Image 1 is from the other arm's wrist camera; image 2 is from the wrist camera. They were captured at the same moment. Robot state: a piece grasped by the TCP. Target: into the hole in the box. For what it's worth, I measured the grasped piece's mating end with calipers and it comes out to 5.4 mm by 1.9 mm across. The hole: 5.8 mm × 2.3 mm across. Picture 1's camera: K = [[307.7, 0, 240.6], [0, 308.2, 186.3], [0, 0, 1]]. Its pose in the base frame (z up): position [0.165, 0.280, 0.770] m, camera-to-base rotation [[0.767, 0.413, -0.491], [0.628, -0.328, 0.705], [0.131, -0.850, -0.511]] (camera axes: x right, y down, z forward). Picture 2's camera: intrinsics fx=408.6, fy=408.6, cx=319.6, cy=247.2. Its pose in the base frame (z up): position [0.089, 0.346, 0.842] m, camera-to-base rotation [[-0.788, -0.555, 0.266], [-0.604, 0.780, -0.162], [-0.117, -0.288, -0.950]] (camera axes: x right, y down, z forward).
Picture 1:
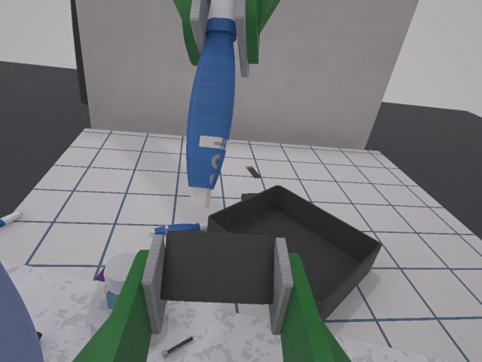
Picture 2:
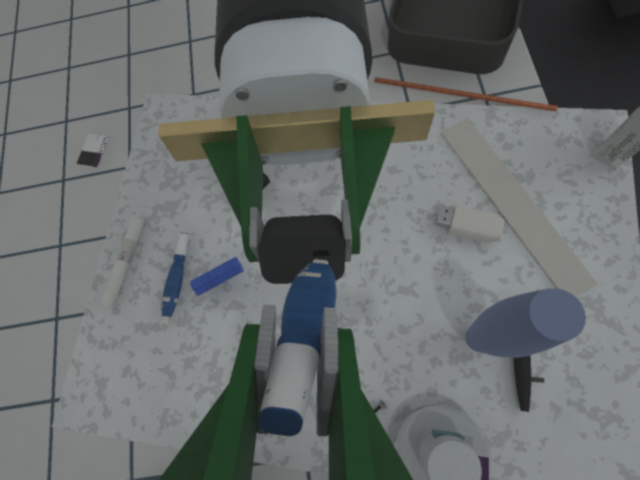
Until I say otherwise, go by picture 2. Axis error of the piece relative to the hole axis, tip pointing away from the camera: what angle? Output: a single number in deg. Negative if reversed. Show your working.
If it were straight, the piece would be seen about 31° from end-on
It's seen about 21° from end-on
Its rear end leans 31 - 21 = 10° towards the camera, so its tip points away from the camera
=> +10
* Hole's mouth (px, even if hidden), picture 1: (196, 234)
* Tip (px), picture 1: (198, 206)
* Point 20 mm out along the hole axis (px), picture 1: (202, 161)
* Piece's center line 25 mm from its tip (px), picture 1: (210, 114)
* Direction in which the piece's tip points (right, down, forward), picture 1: [-0.12, 0.99, -0.08]
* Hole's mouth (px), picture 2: (320, 253)
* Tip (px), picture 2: (320, 262)
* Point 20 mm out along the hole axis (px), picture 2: (320, 288)
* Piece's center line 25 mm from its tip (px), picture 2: (311, 298)
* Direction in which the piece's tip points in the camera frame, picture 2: [0.09, -0.31, 0.95]
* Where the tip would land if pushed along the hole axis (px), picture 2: (320, 251)
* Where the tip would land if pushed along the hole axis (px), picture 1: (196, 233)
